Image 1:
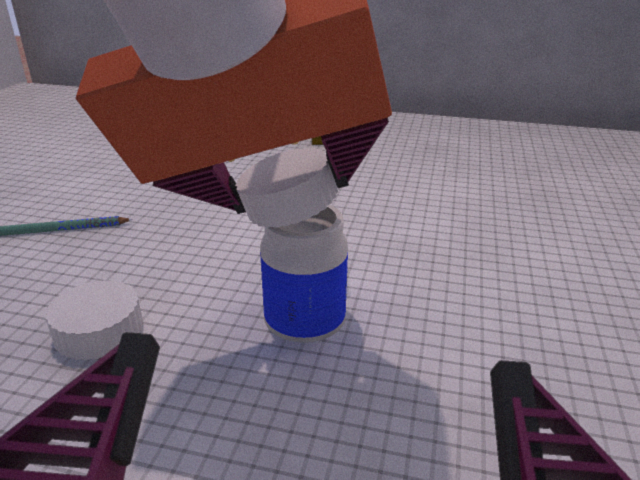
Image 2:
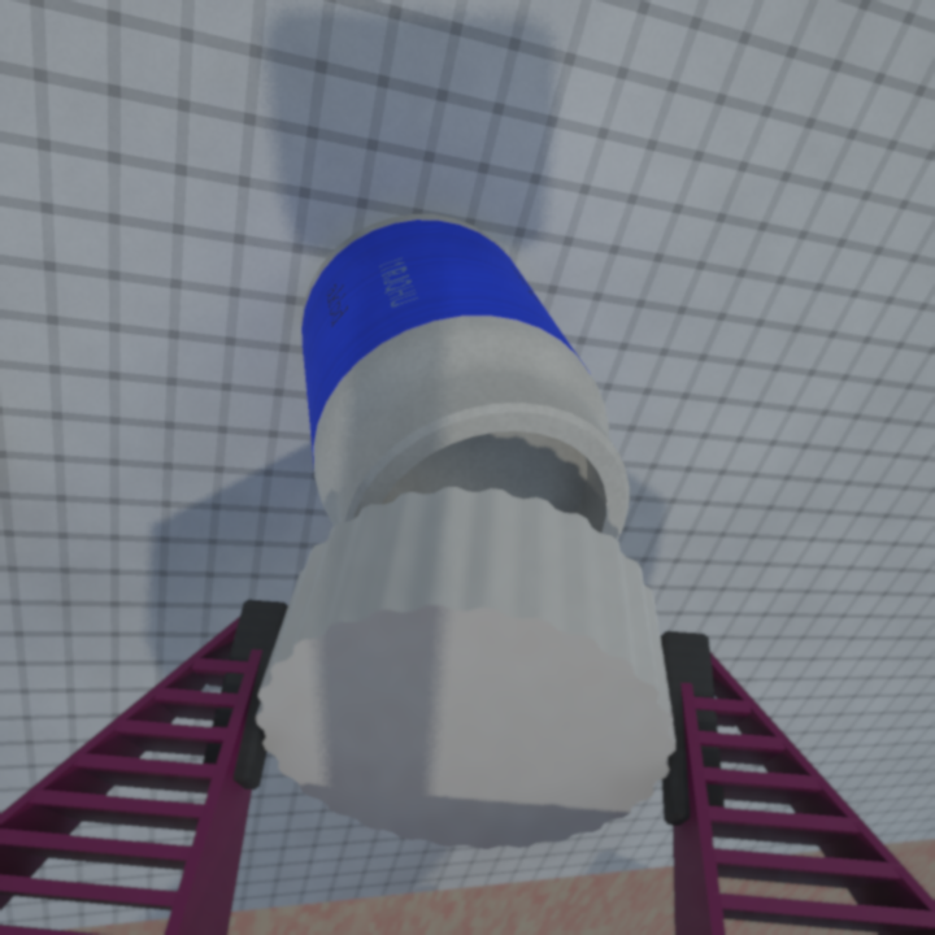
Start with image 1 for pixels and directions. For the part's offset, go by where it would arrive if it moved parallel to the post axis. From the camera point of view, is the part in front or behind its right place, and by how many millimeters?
In front, 5.9 mm

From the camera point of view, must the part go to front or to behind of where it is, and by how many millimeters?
To behind, 5.9 mm

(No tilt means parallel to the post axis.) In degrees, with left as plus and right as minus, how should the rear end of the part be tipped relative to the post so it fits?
-16.7°

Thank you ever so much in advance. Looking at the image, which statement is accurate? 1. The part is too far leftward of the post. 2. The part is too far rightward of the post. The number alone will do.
1

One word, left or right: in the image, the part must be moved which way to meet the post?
right

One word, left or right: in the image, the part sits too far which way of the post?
left
